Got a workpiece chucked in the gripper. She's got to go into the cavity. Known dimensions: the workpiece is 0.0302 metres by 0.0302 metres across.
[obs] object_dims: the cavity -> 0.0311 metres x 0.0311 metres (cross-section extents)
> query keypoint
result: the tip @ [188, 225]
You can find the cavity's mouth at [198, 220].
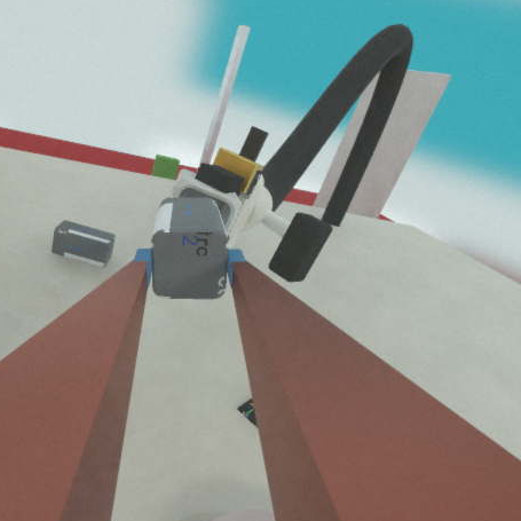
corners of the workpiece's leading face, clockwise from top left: [161, 198], [216, 199], [214, 250], [162, 249]
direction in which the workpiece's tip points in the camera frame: [-0.01, -0.38, 0.92]
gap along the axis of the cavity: 15.6 mm
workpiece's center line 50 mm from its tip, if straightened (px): [187, 258]
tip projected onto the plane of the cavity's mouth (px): [188, 217]
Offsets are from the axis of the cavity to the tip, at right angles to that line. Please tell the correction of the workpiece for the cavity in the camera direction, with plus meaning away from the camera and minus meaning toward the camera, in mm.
+2.1 mm
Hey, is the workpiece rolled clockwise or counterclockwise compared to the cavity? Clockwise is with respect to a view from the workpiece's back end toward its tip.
counterclockwise
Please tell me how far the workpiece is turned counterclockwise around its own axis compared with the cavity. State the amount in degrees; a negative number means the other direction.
22
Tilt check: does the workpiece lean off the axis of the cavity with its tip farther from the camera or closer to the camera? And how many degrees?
closer, 1°
